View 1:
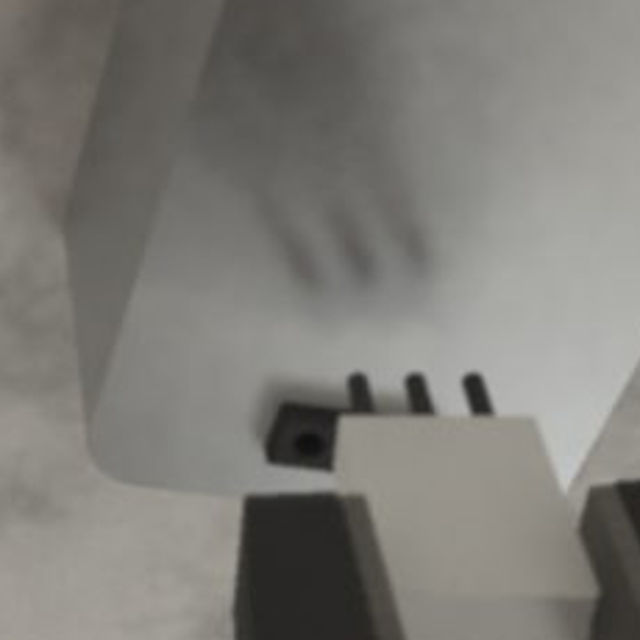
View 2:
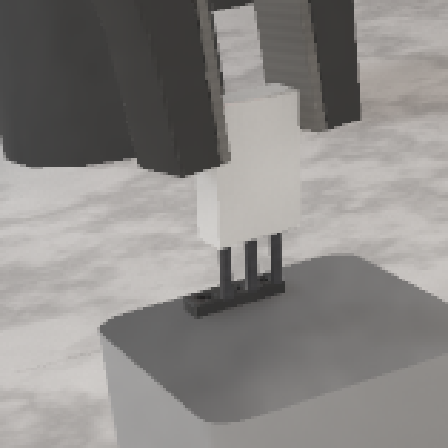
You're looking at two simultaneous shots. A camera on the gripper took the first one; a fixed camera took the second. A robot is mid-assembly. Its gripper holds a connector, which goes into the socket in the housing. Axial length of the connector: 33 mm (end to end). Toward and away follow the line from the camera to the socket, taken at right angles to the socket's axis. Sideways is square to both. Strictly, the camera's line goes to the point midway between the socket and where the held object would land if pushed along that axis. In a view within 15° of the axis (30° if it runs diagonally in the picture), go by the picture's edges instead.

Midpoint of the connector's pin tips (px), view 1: (414, 381)
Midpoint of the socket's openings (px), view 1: (359, 453)
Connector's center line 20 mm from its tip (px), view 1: (453, 518)
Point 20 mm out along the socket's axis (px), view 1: (402, 607)
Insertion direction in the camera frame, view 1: [-0.02, -0.66, 0.75]
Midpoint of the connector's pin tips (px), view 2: (252, 289)
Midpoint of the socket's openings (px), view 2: (233, 287)
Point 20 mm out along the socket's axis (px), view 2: (215, 174)
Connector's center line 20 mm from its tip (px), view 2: (248, 172)
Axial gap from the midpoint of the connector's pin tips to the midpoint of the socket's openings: 2.7 mm
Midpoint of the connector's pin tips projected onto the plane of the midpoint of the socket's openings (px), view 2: (254, 305)
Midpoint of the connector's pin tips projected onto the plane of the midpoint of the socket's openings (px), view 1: (408, 362)
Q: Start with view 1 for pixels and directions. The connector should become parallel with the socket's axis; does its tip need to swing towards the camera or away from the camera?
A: Towards
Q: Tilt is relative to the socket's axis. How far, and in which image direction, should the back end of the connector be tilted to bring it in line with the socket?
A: 2° to the right
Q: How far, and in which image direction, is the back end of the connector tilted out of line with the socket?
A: 2° to the left
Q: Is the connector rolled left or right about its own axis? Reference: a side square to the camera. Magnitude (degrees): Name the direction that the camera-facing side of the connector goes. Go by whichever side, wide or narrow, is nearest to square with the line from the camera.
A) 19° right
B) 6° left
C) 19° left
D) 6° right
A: A
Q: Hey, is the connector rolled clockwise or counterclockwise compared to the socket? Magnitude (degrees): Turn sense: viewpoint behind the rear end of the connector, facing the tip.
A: 13° counterclockwise
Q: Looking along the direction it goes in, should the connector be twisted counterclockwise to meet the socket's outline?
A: No.
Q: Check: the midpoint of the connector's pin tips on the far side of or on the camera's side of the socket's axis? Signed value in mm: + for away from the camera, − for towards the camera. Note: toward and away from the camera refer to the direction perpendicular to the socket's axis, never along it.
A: -9.3
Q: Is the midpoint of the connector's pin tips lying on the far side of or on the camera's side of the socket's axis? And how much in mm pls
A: 9.3 mm to the camera's side
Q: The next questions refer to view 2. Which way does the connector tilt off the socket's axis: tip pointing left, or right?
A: Left
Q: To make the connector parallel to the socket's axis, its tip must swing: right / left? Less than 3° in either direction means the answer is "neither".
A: Right
